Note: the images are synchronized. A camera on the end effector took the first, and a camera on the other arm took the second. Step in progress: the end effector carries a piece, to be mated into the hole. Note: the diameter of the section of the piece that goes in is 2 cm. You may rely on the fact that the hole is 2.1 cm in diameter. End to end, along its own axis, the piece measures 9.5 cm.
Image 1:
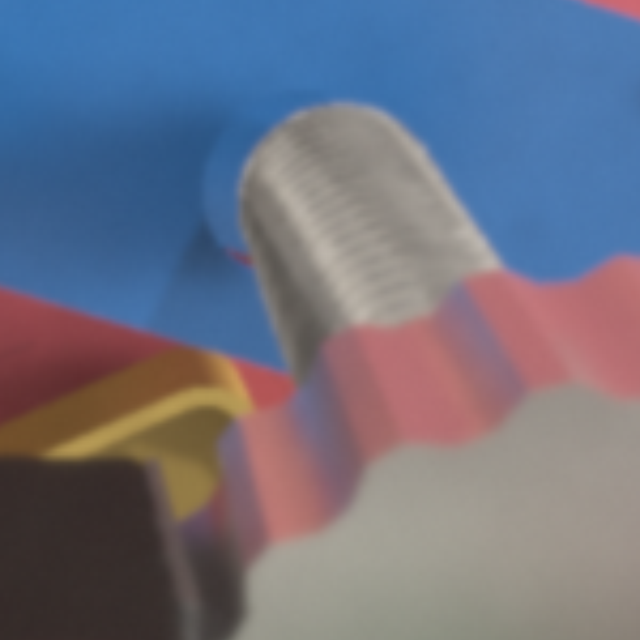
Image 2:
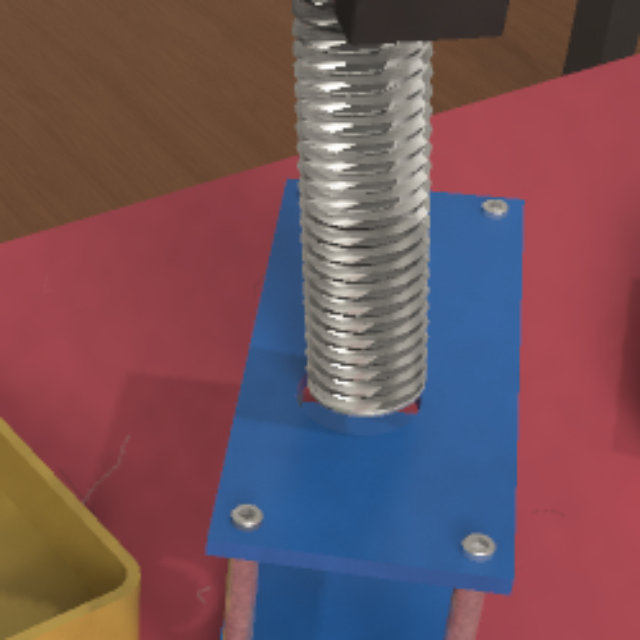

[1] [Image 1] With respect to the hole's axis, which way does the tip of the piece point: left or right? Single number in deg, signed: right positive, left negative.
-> 1
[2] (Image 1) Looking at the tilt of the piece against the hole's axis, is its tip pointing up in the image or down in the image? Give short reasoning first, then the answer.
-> Tip at (331, 192)
50 mm back along its center line: (438, 406)
If it were straight, that would be at (461, 338)
The difference has a component of 70.3 px down in the image
At about 12.54 px/mm, that's 70.3 / 12.54 = 5.6 mm
Its back end leans asin(5.6 / 50) = 6° that way, so its tip points up in the image
So: Up
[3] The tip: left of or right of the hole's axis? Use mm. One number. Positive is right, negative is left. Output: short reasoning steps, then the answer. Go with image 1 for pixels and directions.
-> Tip at (331, 192), hole at (302, 187)
Gap along the axis ≈ 4.3 mm
Pushed straight in, it lands at (323, 183)
Its miss has a component of 21.0 px right
Scale that way ≈ 9.54 px/mm
Offset = 21.0 / 9.54 = 2.2 mm
So: 2.2
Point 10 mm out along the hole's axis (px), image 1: (320, 209)
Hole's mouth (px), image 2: (358, 395)
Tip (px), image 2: (366, 383)
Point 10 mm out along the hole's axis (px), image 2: (364, 348)
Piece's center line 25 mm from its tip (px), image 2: (365, 258)
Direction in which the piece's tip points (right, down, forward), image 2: [0.15, 0.73, 0.66]
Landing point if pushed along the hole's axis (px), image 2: (364, 403)
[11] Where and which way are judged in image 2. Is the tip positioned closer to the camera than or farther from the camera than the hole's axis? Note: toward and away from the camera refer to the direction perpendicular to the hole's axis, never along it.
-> Closer
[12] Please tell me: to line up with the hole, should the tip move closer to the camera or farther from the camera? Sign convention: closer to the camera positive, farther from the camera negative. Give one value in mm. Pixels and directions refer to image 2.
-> -2.0
